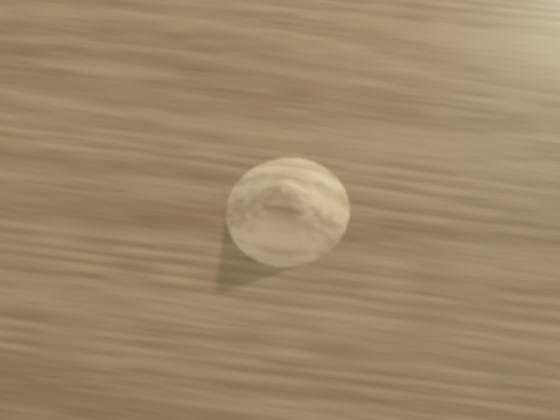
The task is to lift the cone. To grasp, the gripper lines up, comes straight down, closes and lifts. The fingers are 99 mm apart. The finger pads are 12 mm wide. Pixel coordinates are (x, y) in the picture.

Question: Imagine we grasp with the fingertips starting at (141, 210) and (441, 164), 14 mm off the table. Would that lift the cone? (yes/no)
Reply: no
